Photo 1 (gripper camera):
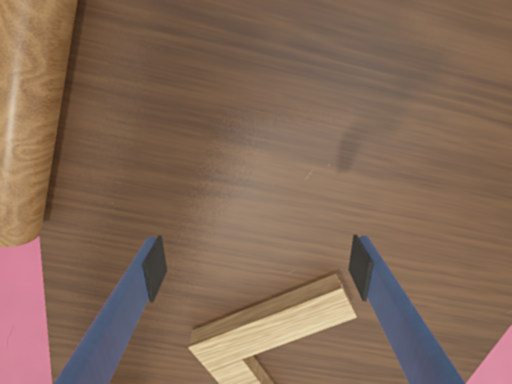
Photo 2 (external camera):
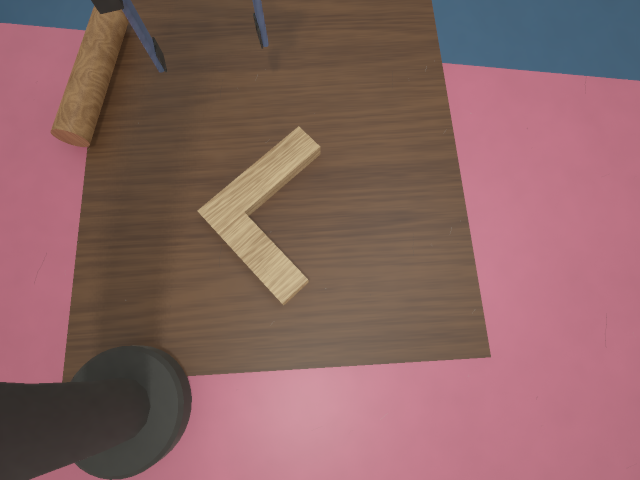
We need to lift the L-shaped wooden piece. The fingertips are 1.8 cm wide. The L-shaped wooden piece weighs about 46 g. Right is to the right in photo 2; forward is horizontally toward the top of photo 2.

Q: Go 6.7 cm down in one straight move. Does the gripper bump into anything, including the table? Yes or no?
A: Yes
